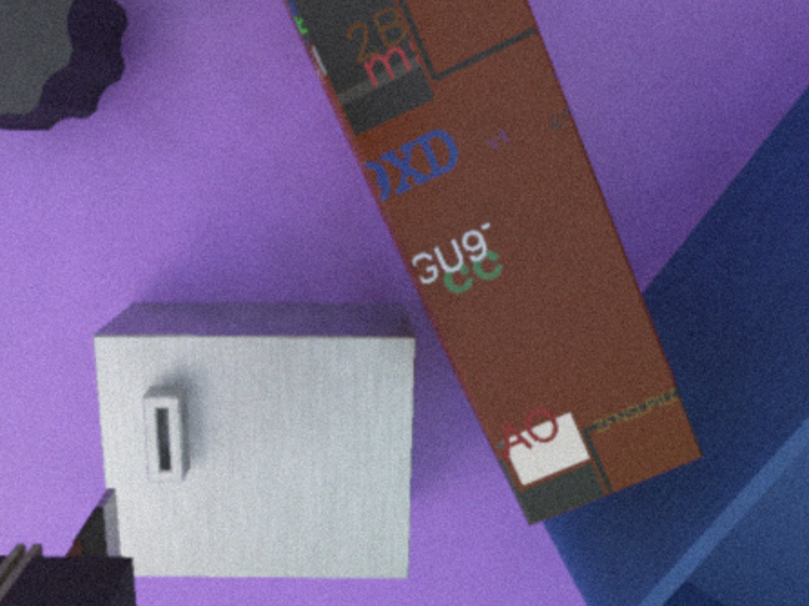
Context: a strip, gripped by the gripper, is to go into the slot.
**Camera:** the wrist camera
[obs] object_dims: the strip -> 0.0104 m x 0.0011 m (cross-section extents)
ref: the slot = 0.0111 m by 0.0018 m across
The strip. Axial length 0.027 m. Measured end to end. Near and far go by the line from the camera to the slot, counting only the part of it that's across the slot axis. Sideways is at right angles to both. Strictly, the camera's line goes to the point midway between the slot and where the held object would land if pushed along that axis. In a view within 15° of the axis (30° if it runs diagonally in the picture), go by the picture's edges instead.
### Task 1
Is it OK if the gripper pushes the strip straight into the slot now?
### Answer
Yes. It's lined up and straight, so push it straight in.
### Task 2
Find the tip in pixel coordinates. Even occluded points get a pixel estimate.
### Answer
[114, 524]
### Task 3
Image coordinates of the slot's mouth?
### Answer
[163, 440]
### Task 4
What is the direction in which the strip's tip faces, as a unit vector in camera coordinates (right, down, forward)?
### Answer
[0.01, -0.20, 0.98]
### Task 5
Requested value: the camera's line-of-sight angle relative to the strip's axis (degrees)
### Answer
40 degrees
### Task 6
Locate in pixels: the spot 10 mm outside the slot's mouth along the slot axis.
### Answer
[143, 474]
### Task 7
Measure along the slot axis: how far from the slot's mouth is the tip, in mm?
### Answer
21.6 mm
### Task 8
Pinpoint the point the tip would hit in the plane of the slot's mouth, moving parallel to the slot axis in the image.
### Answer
[163, 440]
